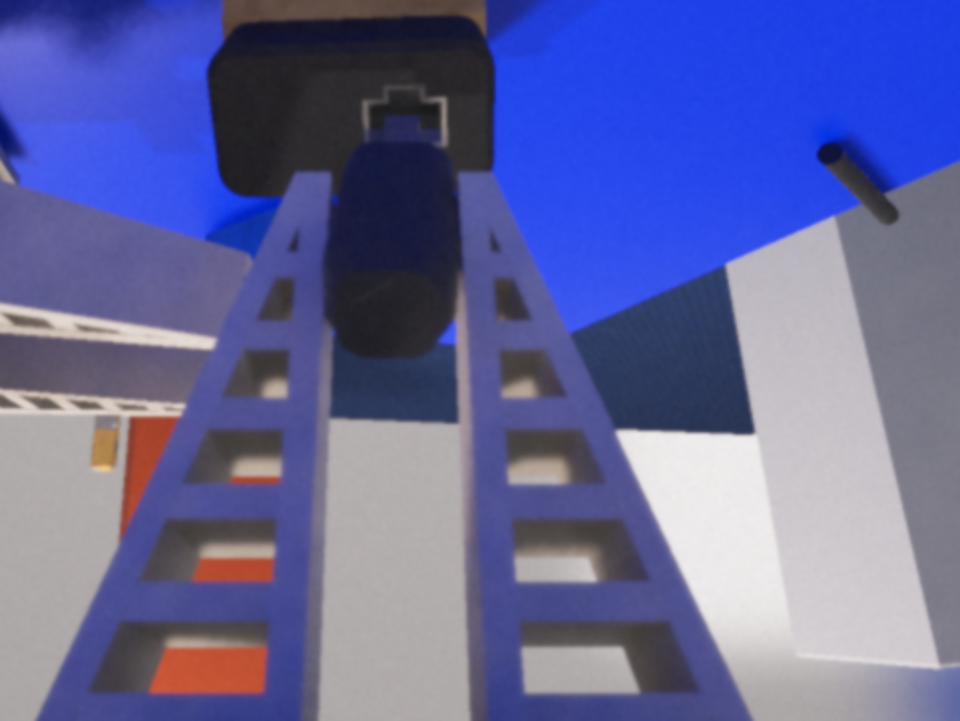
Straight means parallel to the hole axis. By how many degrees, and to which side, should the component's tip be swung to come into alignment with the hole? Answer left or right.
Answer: 3 degrees, left
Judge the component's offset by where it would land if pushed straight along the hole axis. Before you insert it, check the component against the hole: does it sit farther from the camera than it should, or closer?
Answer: Farther
